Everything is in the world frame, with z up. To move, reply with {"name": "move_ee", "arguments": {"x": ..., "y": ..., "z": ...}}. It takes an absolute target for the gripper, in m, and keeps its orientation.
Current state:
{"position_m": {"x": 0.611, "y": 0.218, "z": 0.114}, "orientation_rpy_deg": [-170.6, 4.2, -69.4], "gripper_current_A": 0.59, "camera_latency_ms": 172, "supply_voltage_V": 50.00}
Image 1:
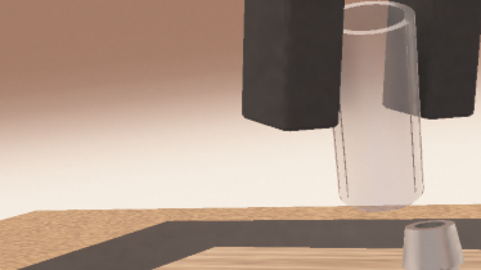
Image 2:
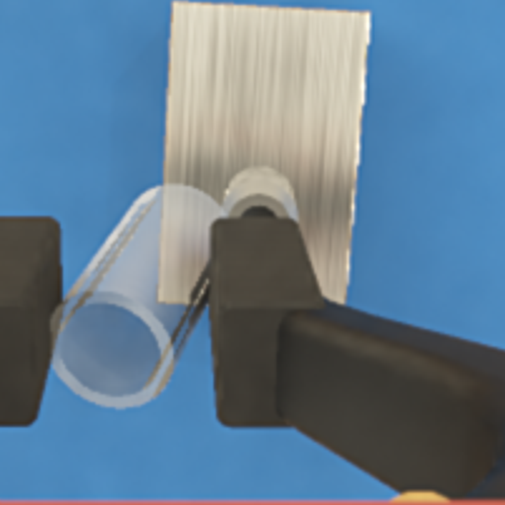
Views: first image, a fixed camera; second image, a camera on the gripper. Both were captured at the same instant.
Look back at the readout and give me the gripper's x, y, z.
{"x": 0.611, "y": 0.218, "z": 0.114}
